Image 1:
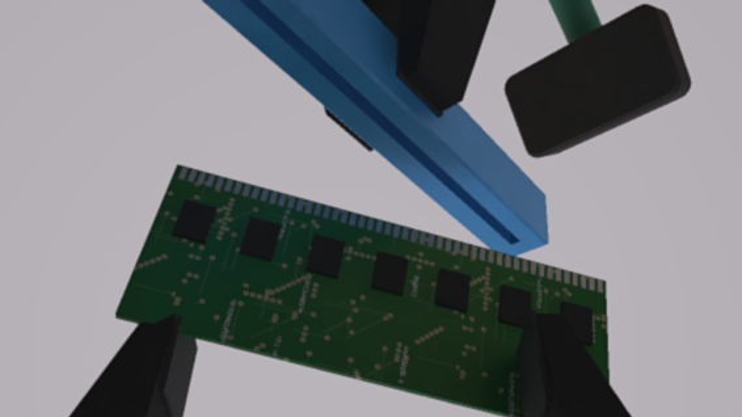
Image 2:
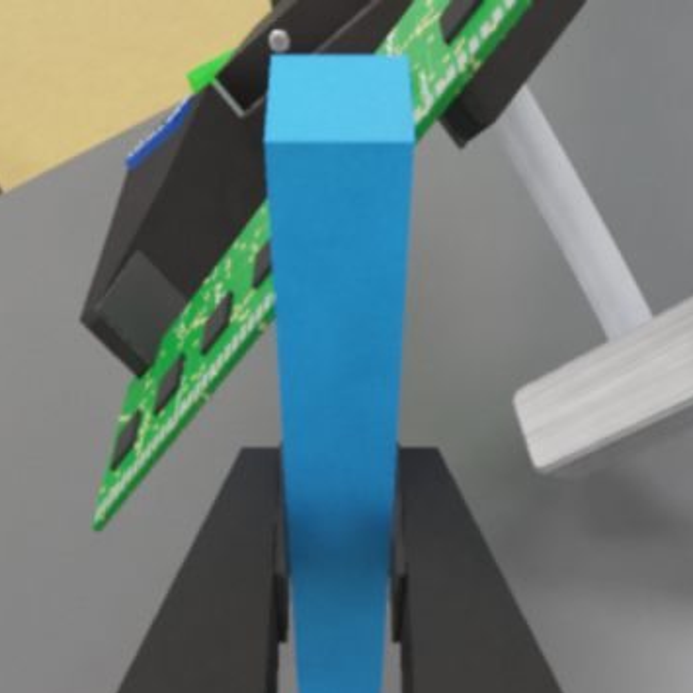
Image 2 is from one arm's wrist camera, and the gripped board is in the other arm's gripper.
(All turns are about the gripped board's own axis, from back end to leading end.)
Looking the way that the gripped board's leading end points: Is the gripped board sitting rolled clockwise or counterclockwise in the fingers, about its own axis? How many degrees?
12° clockwise
